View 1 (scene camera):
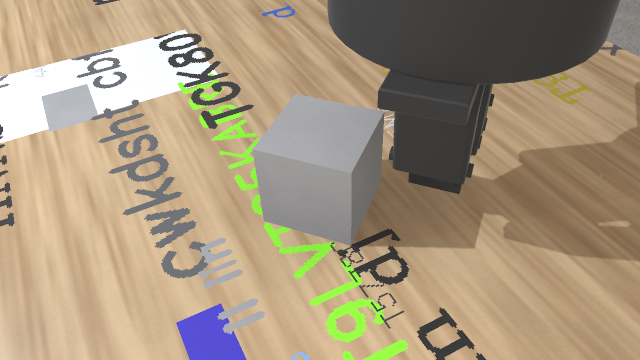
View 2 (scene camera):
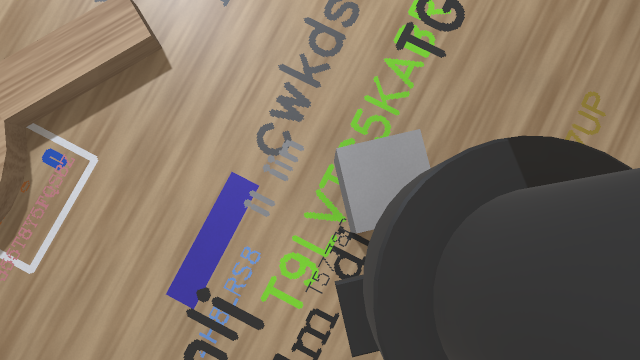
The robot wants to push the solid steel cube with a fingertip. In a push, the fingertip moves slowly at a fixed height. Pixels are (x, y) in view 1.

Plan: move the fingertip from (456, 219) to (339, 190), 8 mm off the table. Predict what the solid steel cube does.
It slides along with almost no turn.
